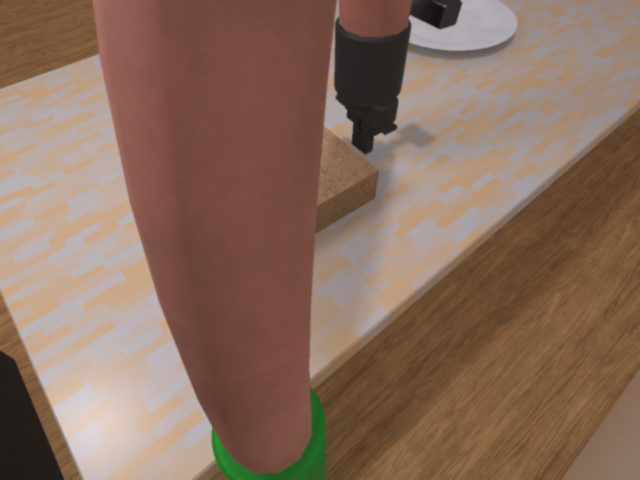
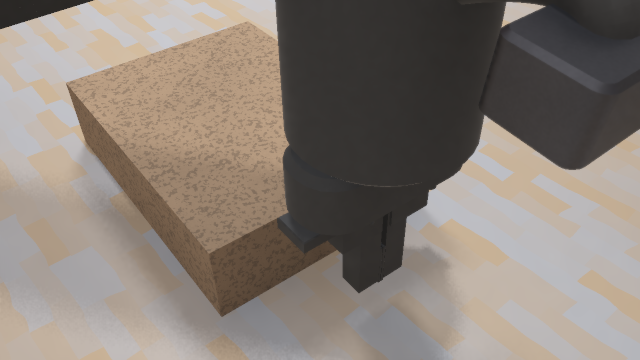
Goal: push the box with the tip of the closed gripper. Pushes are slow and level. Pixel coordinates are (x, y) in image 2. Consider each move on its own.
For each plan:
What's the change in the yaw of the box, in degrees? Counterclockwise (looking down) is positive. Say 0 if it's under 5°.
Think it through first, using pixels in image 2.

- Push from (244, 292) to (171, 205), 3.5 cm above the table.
Center of mass: (237, 140)
Looking along the push, its line passes 6.1 cm left of the center of mass.
Pushing on the left turns it clockwise.
Answer: -15

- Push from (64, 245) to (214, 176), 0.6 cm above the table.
Center of mass: (237, 140)
Looking along the push, its line passes 0.2 cm right of the center of mass.
That leaves almost no lever to turn it.
Answer: 0

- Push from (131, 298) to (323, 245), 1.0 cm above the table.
Center of mass: (237, 140)
Looking along the push, its line passes 8.6 cm right of the center of mass.
Pushing on the right turns it counterclockwise.
Answer: 36

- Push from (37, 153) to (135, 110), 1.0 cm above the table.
Center of mass: (237, 140)
Looking along the push, its line passes 8.9 cm left of the center of mass.
Pushing on the left turns it clockwise.
Answer: -23

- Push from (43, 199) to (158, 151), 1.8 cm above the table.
Center of mass: (237, 140)
Looking along the push, its line passes 2.6 cm left of the center of mass.
Pushing on the left turns it clockwise.
Answer: -10
